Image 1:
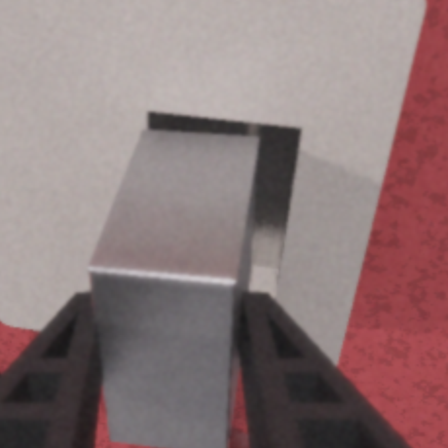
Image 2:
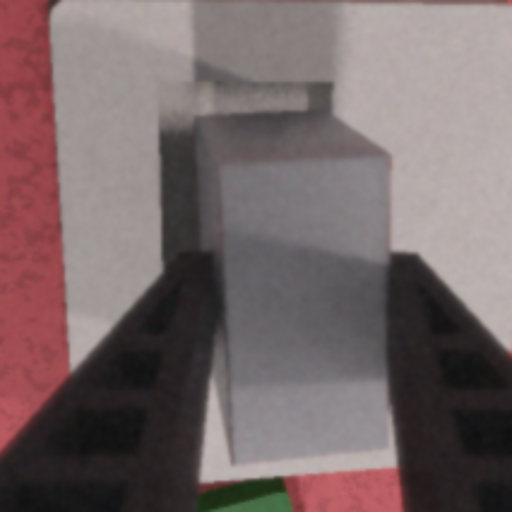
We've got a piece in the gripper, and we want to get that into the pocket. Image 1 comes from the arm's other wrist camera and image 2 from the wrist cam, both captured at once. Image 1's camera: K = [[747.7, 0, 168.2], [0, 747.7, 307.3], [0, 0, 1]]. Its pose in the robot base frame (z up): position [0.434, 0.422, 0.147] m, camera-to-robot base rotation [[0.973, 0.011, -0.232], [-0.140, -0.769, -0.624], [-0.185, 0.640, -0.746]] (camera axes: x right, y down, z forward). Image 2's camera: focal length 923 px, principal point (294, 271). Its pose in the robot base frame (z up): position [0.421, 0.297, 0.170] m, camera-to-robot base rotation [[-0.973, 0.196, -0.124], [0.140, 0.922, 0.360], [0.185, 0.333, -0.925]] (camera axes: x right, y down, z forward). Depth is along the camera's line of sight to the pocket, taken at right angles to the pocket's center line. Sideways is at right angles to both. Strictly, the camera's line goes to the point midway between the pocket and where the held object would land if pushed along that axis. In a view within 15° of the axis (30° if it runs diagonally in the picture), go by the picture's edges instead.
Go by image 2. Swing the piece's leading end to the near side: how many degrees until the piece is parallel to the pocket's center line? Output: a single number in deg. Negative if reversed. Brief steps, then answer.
If it were straight, the piece would be seen about 19° from end-on
It's seen about 17° from end-on
Its rear end leans 19 - 17 = 2° to the near side, so its leading end points to the far side
Answer: +2
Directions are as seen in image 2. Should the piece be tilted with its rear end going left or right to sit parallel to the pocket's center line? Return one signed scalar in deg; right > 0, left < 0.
0
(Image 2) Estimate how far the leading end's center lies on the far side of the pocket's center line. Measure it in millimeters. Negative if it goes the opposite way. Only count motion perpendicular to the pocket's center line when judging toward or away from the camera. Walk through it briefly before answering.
Image 2: leading end at (264, 232), pocket at (245, 224)
Image 1: leading end at (199, 223), pocket at (214, 227)
Let g be the gap along the axis, d the offset away from image 2's camera, and s the offset to the right in image 2
s ≈ 2.0 mm
In image 2 it looks 2.5 mm out along the axis: 0.32 g + 0.95 d - 0.02 s = 2.5
In image 1 it looks -0.1 mm out along the axis: 0.57 g - 0.68 d + 0.46 s = -0.1
Solving: g = 1.0 mm, d = 2.3 mm
Answer: +2.3
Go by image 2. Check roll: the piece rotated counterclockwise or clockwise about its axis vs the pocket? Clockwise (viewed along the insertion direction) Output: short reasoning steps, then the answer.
Across its leading end, its midline runs from (200, 236) to (326, 228)
Matched to the pocket, that would run from (200, 234) to (326, 231)
So it's rolled about 3° counterclockwise
Answer: counterclockwise
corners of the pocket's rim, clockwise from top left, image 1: (146, 110), (302, 127), (271, 325), (145, 306)
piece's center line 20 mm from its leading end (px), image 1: (183, 290)
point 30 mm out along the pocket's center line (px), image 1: (189, 330)
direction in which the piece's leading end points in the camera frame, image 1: [0.17, -0.67, 0.73]
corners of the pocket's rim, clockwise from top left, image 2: (157, 81), (333, 81), (323, 348), (163, 357)
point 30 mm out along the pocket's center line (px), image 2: (277, 289)
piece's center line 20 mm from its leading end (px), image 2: (283, 269)
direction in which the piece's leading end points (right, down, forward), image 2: [-0.17, -0.30, 0.94]
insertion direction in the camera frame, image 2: [-0.19, -0.33, 0.92]
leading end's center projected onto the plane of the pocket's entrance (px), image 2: (263, 230)
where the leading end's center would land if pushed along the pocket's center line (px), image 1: (200, 220)
